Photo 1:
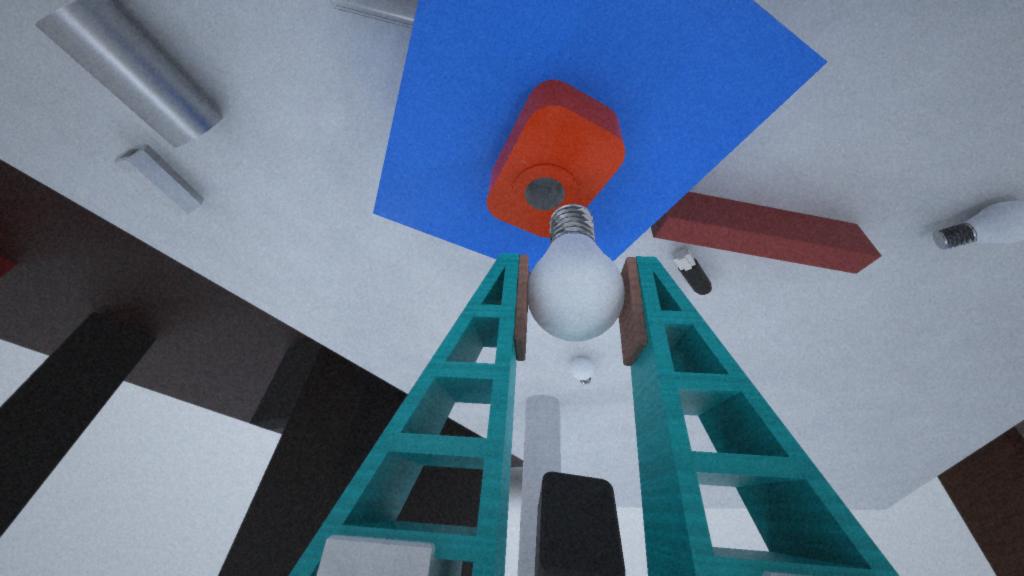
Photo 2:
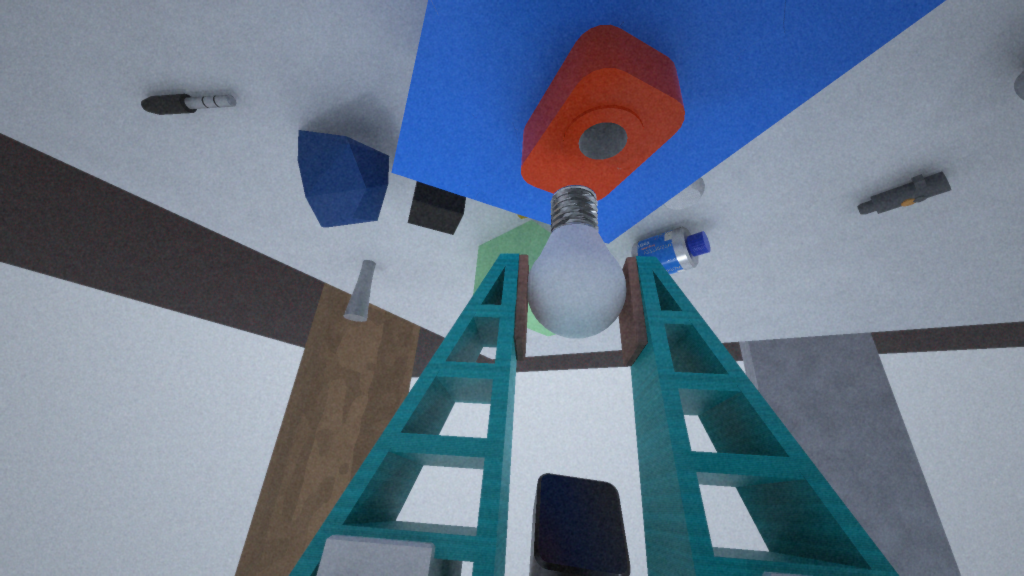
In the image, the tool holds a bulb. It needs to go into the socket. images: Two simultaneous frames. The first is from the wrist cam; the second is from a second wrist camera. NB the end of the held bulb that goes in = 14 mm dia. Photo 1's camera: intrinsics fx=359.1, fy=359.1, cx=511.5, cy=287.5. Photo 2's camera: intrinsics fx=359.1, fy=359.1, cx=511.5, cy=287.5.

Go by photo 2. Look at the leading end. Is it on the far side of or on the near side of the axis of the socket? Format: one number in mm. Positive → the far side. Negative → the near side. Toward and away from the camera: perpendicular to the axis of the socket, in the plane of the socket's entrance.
2.9
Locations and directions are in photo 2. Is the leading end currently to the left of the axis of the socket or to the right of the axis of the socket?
left
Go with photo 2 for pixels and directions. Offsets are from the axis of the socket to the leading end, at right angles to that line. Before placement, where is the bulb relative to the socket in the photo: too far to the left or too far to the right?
It's too far to the left.
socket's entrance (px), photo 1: (544, 194)
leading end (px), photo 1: (571, 219)
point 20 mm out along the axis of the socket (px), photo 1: (543, 231)
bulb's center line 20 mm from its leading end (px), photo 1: (573, 265)
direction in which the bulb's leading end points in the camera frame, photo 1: [0.07, -0.78, 0.62]
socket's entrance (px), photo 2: (602, 142)
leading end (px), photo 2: (573, 198)
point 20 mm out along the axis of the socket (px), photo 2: (605, 193)
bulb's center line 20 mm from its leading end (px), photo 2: (574, 256)
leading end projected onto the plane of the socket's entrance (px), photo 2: (573, 152)
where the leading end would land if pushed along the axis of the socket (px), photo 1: (569, 184)
